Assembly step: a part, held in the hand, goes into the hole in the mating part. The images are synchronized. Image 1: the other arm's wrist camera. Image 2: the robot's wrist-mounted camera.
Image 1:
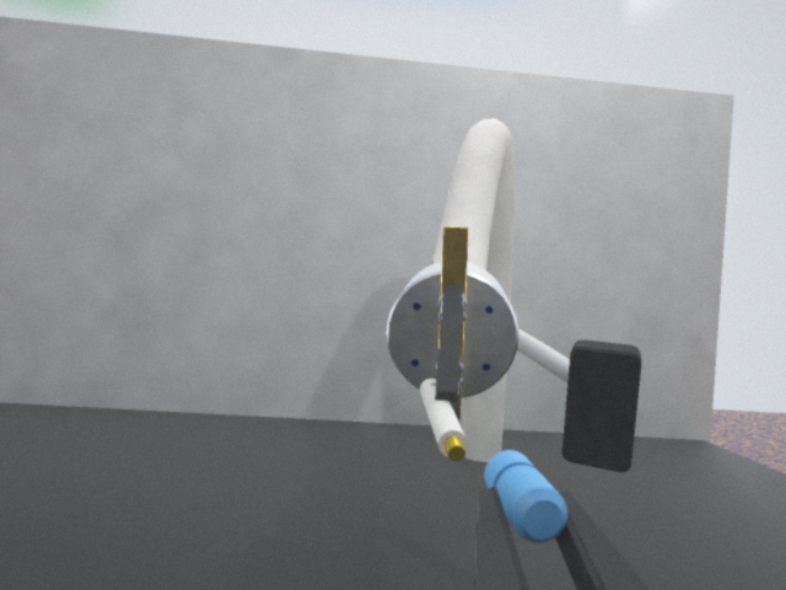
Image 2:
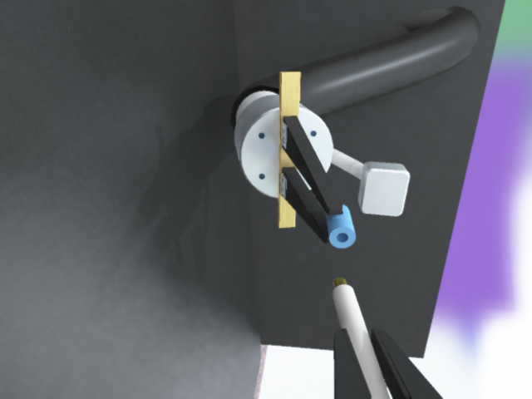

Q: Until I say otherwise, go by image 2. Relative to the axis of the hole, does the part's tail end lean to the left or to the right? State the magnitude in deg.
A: Right, 5.1°
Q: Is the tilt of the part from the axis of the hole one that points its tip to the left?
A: Yes
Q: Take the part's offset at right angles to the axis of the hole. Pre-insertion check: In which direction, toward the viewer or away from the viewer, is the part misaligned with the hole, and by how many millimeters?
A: Away from the viewer, 7.7 mm
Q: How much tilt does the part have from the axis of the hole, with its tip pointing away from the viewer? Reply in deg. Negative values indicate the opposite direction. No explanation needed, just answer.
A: 0.7
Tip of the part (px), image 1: x=456, y=453
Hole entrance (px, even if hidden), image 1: x=508, y=473
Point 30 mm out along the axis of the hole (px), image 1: x=478, y=434
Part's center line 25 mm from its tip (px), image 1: x=443, y=420
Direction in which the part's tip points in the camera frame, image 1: [0.06, 0.16, -0.98]
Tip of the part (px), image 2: x=339, y=282
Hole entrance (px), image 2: x=342, y=237
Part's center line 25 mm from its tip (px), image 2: x=352, y=326
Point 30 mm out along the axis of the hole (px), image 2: x=351, y=280
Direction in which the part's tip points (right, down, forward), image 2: [-0.02, -0.46, 0.89]
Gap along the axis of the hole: 21.7 mm
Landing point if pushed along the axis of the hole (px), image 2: x=334, y=251
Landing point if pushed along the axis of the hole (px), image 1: x=475, y=485
